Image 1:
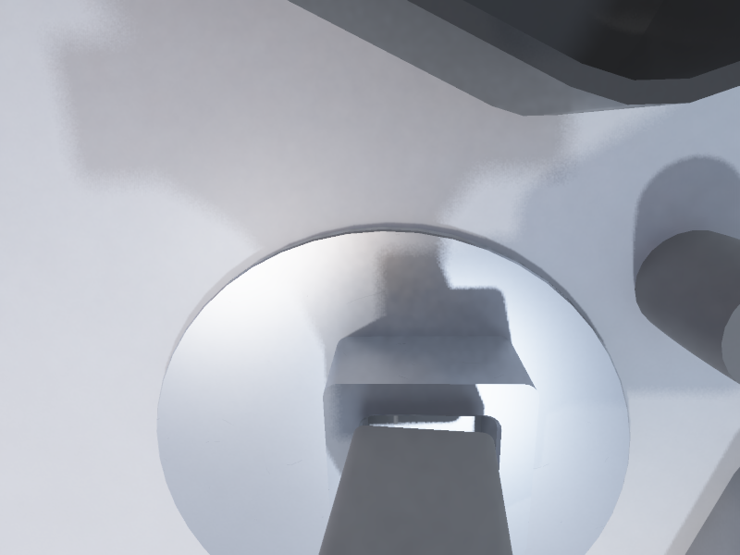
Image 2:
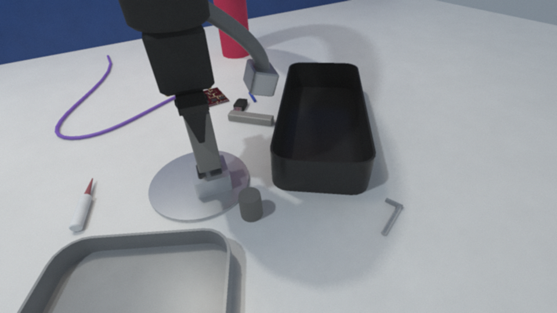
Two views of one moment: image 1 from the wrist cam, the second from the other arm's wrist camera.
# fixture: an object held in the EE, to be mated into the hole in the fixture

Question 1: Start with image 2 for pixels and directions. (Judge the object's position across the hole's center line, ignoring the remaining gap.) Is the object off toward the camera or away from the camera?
away from the camera
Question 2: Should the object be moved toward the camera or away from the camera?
toward the camera
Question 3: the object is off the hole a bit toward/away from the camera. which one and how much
away, 2 mm
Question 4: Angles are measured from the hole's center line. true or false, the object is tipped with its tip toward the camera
true
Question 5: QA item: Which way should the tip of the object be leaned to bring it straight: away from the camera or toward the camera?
The tip should be leaned 5° away from the camera.
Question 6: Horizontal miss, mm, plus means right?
2 mm
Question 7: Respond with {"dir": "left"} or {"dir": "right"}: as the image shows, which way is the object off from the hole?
{"dir": "right"}
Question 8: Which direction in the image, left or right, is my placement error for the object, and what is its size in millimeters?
Right, 2 mm
